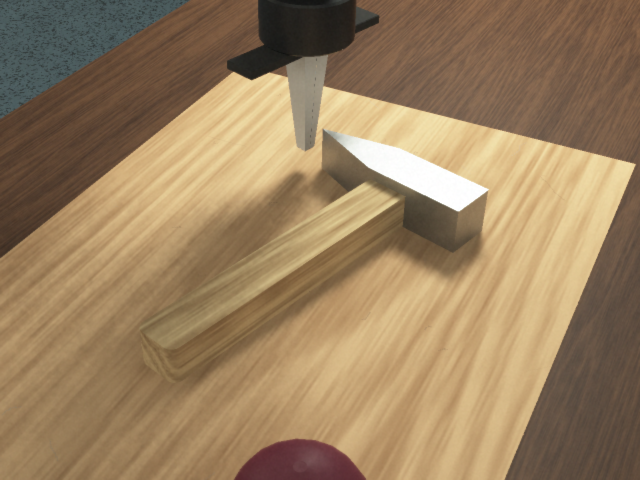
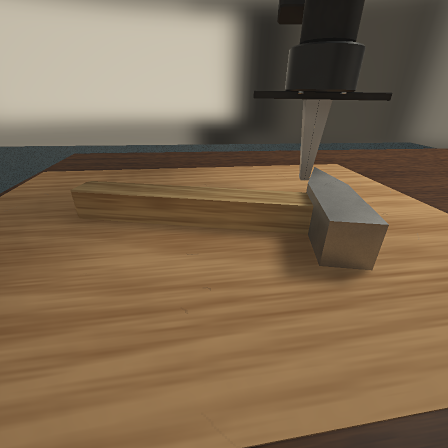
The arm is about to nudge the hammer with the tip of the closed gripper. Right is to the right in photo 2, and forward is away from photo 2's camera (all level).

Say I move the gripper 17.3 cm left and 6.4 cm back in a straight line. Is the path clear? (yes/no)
no
